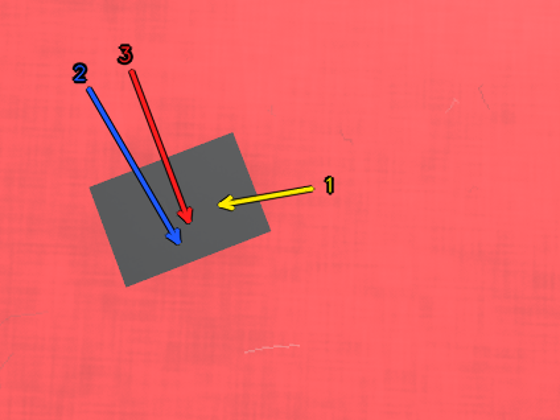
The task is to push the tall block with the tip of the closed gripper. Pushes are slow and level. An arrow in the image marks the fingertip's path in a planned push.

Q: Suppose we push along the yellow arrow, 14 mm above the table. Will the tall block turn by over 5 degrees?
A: No

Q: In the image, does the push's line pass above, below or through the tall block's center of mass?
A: Through it

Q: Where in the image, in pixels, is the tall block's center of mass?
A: (189, 209)

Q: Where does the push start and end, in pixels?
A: From (311, 188) to (221, 204)
